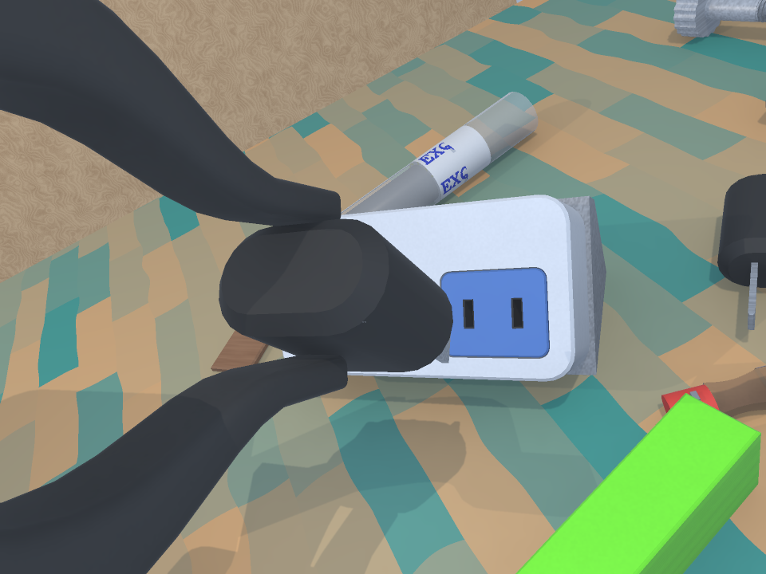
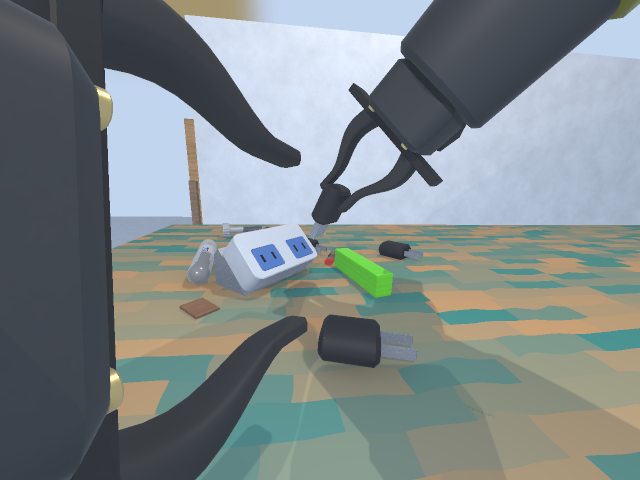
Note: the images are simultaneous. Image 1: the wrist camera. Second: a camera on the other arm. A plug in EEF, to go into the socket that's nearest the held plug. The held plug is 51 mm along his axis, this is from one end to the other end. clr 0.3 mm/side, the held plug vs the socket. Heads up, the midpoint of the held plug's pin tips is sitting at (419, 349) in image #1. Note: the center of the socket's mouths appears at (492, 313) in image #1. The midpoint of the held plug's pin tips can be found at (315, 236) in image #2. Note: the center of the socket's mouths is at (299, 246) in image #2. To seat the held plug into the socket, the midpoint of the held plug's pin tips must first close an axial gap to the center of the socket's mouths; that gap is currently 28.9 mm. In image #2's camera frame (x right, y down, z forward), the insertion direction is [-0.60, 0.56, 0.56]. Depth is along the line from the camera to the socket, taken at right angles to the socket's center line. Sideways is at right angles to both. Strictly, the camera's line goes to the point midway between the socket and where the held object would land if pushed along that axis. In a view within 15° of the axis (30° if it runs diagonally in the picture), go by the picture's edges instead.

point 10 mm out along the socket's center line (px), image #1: (480, 315)
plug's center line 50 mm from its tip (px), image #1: (293, 275)
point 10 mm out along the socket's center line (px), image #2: (305, 241)
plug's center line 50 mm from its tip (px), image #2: (338, 188)
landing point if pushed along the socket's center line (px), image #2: (297, 253)
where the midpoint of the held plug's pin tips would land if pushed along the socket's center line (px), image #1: (464, 337)
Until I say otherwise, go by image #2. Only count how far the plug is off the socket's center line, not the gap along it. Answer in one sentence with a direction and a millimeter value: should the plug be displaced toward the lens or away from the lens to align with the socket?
It should be displaced 9.2 mm away from the lens.
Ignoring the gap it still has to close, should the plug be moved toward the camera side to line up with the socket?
No
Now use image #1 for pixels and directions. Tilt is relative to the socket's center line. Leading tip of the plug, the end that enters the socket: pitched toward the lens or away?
Away
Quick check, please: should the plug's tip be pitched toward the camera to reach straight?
Yes
